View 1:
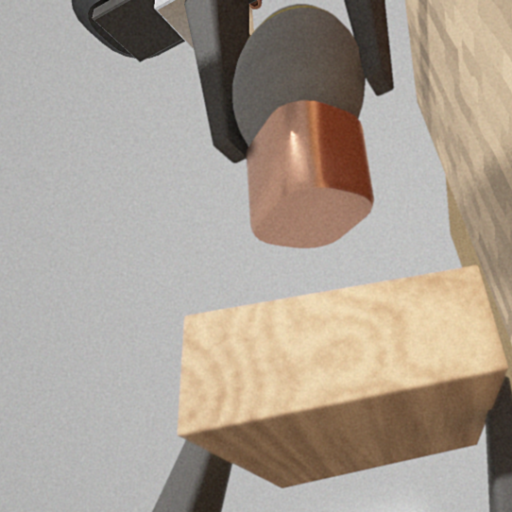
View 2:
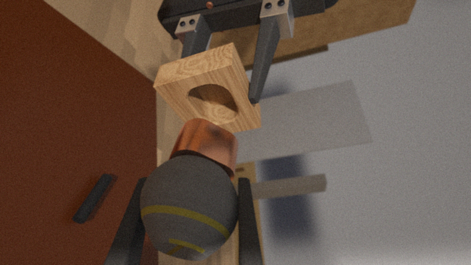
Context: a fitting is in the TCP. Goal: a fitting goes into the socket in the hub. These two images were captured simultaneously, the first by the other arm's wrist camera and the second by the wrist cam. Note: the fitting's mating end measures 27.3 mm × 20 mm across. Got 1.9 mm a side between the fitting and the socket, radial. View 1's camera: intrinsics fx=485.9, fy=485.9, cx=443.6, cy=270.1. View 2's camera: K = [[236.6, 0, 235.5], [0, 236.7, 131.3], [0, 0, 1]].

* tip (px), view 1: (312, 221)
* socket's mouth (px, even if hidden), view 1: (347, 350)
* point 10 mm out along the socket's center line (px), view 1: (342, 304)
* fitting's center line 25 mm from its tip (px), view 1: (302, 121)
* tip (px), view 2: (209, 138)
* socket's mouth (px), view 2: (213, 106)
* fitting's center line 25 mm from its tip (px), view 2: (197, 183)
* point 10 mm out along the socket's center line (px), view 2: (212, 120)
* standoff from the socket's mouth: 26.7 mm
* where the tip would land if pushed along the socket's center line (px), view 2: (213, 97)
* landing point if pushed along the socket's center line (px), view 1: (324, 339)

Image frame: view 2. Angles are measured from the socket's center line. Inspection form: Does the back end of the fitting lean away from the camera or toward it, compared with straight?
The back end leans 9.0° toward the camera.

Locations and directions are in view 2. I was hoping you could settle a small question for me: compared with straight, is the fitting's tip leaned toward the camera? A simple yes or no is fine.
No

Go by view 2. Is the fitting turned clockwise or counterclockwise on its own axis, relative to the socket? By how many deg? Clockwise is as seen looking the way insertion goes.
37.6° counterclockwise

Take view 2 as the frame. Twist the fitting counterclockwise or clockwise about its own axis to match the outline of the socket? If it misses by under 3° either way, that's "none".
clockwise

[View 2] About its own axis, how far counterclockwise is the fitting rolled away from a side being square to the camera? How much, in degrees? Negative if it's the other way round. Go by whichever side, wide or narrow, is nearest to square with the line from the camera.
-18.4

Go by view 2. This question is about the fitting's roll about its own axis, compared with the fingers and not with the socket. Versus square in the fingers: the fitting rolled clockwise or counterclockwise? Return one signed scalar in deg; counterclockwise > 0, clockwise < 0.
-32.4

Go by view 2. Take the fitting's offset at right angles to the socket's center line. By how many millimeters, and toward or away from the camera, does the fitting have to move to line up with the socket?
7.4 mm away from the camera.

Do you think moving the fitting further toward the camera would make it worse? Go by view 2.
Yes
